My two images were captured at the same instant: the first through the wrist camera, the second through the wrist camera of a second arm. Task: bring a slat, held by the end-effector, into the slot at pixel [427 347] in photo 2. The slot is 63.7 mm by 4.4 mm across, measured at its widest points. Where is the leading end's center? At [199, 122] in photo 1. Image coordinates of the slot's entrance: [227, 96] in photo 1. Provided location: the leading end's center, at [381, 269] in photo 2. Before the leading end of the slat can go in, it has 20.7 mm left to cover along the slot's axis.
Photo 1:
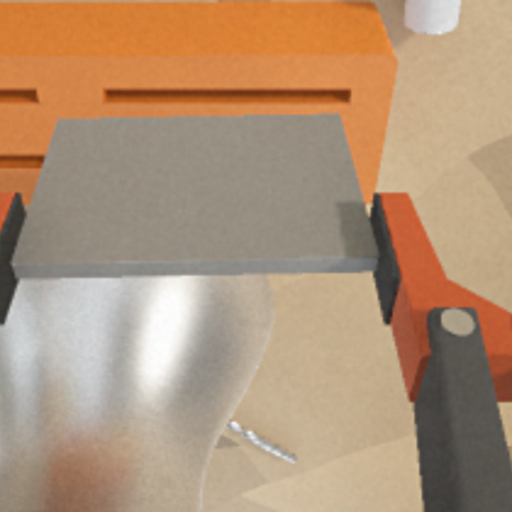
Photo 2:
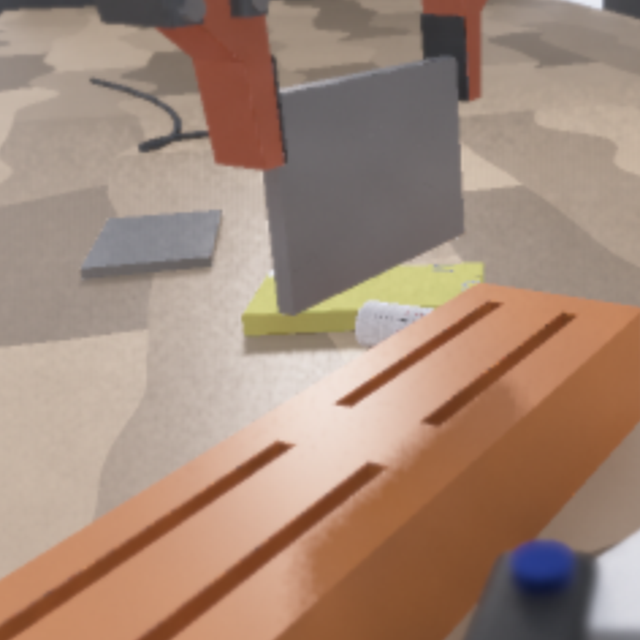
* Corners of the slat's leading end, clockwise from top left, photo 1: [57, 117], [339, 113], [338, 127], [60, 132]
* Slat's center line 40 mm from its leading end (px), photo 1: [196, 252]
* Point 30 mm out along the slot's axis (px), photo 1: [225, 170]
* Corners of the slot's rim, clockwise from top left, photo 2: [333, 403], [489, 300], [504, 302], [350, 407]
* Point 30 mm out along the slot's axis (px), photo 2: [417, 225]
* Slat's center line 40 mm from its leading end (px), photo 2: [368, 91]
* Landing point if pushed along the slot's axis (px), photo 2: [389, 353]
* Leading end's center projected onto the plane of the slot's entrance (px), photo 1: [203, 75]

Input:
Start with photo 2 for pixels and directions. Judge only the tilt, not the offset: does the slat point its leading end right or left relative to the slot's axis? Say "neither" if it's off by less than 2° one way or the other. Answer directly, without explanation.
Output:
neither

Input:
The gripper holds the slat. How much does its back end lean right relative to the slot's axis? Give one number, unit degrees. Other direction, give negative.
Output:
1

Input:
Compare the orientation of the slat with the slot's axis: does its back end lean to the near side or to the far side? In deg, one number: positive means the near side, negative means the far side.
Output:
-1

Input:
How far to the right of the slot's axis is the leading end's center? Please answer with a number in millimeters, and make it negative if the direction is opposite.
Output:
-8.7

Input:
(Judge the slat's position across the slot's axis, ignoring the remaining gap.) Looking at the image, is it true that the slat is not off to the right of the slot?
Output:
Yes
